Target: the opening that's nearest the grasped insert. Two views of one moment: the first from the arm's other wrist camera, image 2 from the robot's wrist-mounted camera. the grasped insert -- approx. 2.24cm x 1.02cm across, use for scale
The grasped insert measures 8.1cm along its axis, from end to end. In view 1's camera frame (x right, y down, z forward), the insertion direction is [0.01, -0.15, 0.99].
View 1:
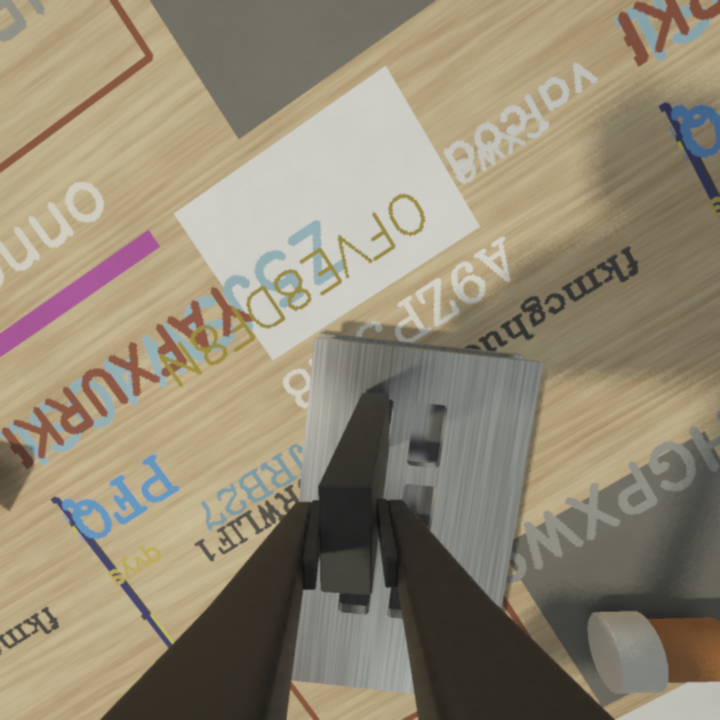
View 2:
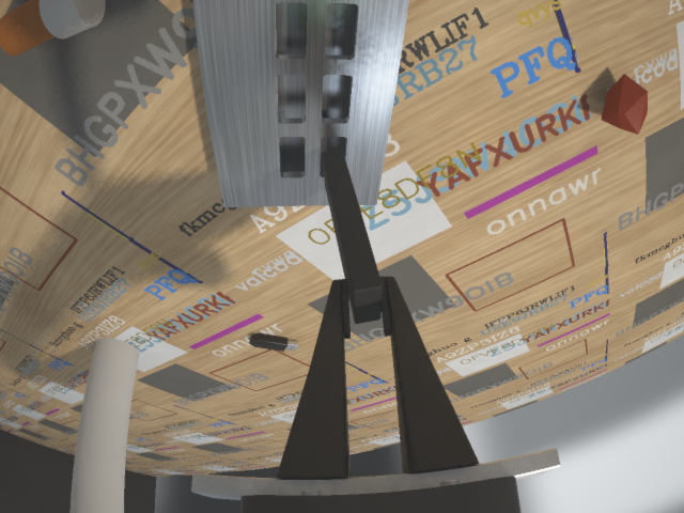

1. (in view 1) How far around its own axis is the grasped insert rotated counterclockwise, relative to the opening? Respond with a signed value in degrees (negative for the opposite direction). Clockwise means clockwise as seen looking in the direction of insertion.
+7
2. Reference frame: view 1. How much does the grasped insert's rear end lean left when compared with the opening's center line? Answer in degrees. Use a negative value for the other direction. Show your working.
Tip at [375, 422]
50 mm back along its center line: [361, 476]
If it were straight, that would be at [379, 478]
The difference has a component of 17.5 px left
At about 3.87 px/mm, that's 17.5 / 3.87 = 4.5 mm
Its rear end leans asin(4.5 / 50) = 5° that way, so its tip points right
Final answer: +5
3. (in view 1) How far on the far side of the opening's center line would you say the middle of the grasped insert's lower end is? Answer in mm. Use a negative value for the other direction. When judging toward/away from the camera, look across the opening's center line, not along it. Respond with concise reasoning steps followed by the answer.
View 1: tip at [375, 422], opening at [374, 430]
View 2: tip at [333, 168], opening at [333, 157]
Let g be the gap along the axis, d the offset away from view 1's camera, and s the offset to the right in view 1
s ≈ 0.5 mm
In view 1 it looks -2.6 mm out along the axis: 0.3 g + 0.95 d = -2.6
In view 2 it looks 5.2 mm out along the axis: 0.58 g - 0.81 d + 0.04 s = 5.2
Solving: g = 3.5 mm, d = -3.9 mm
Final answer: -3.9
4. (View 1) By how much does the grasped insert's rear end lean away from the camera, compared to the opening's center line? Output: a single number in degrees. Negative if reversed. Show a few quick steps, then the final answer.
Tip at [375, 422]
50 mm back along its center line: [361, 476]
If it were straight, that would be at [379, 478]
The difference has a component of 2.0 px toward the camera
At about 3.69 px/mm, that's 2.0 / 3.69 = 0.5 mm
Its rear end leans asin(0.5 / 50) = 1° that way, so its tip points away from the camera
Final answer: -1
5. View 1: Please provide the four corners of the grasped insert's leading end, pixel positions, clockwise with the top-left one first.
[362, 394], [387, 394], [387, 451], [362, 450]
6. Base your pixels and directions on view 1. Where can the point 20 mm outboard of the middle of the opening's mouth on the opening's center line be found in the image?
[375, 448]
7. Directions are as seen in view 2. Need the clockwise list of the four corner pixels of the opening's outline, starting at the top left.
[320, 136], [347, 136], [344, 177], [319, 177]
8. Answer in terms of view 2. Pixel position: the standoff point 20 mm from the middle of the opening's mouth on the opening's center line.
[335, 183]
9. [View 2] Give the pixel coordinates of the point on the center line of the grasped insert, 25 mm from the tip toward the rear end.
[341, 201]
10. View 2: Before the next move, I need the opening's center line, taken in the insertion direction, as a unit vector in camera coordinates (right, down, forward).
[-0.08, -0.77, 0.64]
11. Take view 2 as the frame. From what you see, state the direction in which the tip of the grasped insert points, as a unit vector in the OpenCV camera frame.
[-0.17, -0.76, 0.63]
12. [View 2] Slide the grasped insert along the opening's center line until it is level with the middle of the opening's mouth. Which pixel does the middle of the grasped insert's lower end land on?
[332, 164]
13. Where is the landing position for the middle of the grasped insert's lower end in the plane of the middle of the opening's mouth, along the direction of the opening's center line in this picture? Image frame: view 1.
[375, 420]
